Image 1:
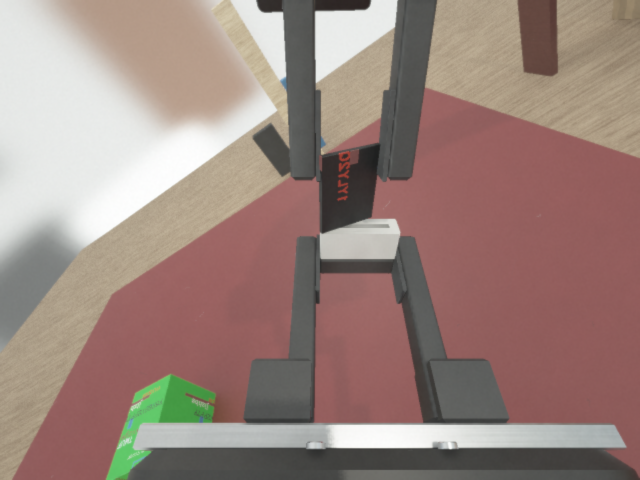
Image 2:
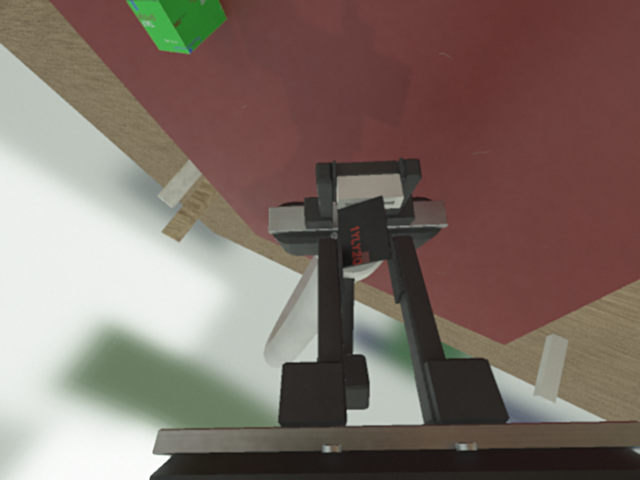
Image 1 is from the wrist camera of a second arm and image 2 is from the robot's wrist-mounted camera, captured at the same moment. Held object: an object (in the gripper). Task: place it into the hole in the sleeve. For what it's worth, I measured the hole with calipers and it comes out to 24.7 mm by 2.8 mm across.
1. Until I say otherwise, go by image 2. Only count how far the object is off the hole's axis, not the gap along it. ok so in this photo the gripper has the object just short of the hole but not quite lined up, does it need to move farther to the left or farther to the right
farther to the right
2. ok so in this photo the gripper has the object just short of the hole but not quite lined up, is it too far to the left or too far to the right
too far to the left
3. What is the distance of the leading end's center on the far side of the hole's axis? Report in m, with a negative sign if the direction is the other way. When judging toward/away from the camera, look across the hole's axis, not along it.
-0.0017
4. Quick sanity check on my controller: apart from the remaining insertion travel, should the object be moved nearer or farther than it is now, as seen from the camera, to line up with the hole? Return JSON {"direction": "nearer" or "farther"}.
{"direction": "farther"}
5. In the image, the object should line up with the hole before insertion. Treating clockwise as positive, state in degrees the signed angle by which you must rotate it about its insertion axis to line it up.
+28°
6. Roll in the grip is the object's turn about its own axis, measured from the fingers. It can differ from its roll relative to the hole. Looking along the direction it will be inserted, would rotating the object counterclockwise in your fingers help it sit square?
No
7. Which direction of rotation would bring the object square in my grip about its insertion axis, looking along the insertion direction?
Clockwise
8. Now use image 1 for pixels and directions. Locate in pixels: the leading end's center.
(346, 224)
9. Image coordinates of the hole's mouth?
(359, 226)
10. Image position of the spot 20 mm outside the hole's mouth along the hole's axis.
(363, 182)
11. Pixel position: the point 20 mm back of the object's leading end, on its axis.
(349, 180)
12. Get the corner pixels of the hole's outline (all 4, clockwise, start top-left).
(328, 224), (388, 224), (389, 228), (329, 228)
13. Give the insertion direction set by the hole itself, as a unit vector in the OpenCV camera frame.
[0.00, 0.78, 0.62]
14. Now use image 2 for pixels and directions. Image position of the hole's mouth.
(369, 203)
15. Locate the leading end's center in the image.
(359, 203)
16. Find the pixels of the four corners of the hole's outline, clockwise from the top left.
(345, 203), (395, 201), (394, 204), (344, 206)
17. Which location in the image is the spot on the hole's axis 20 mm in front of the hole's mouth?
(373, 239)
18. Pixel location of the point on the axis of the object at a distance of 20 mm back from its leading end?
(362, 239)
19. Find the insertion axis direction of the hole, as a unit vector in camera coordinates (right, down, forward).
[-0.02, -0.89, 0.46]
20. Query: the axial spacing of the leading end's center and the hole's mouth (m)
0.0001
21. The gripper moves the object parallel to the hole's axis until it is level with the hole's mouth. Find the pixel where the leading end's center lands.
(359, 203)
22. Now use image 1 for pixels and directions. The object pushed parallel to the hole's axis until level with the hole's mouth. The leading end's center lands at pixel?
(346, 224)
